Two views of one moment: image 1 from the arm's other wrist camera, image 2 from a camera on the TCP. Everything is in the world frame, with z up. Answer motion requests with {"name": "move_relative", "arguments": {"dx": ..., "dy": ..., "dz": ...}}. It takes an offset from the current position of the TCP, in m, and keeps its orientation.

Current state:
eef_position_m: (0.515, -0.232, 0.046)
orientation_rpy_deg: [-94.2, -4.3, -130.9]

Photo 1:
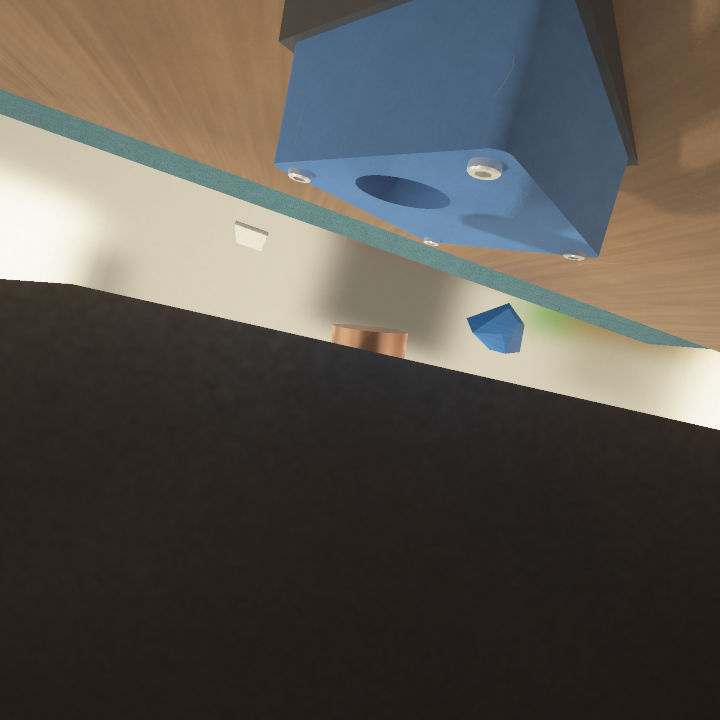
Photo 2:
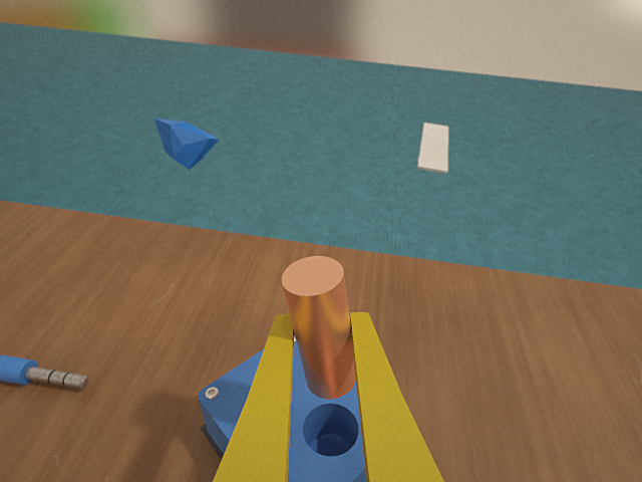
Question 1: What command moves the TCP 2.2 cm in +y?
{"name": "move_relative", "arguments": {"dx": 0.000, "dy": 0.022, "dz": 0.000}}
